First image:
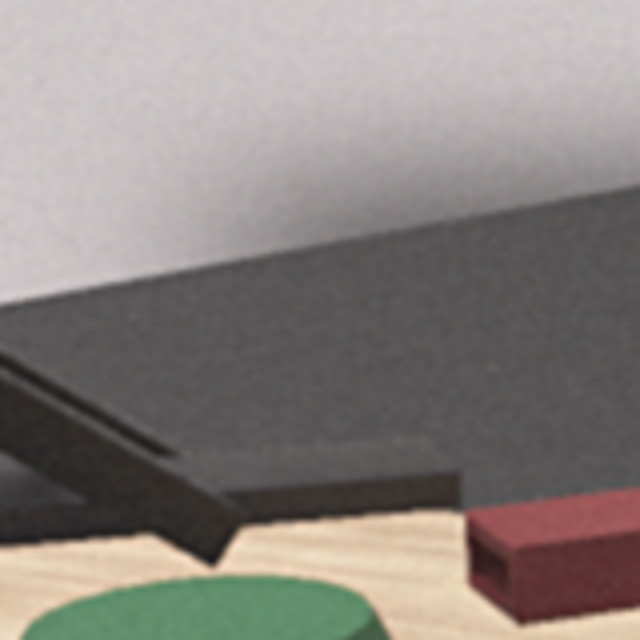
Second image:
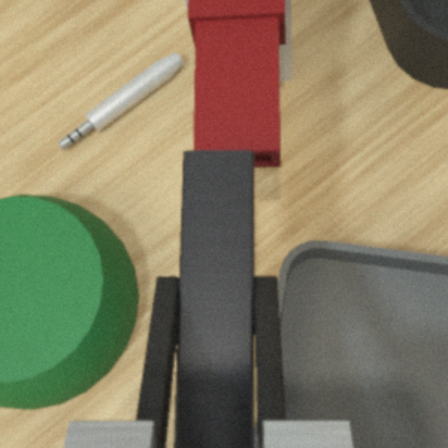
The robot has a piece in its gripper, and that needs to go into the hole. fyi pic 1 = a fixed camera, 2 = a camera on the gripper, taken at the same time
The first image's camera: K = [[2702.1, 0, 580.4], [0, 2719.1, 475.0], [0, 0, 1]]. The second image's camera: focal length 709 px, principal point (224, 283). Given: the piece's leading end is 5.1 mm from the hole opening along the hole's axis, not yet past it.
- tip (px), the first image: (442, 473)
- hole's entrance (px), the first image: (489, 568)
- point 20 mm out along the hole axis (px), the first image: (358, 587)
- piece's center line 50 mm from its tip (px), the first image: (102, 501)
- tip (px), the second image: (218, 156)
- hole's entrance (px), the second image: (238, 160)
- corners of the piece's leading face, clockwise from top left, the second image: (182, 150), (254, 150), (254, 161), (184, 162)
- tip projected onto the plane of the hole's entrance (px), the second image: (218, 138)
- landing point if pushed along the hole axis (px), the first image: (475, 468)
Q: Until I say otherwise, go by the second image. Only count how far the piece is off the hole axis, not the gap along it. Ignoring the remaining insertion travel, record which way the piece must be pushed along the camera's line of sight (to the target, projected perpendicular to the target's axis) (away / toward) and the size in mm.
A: Away, 14 mm
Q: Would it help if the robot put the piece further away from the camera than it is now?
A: Yes
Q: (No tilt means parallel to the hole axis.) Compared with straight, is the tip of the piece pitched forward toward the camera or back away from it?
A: The tip is pitched back away from the camera.
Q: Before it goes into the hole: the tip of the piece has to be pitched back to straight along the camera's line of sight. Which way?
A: Toward the lens
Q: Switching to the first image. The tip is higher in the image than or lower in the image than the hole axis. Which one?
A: higher
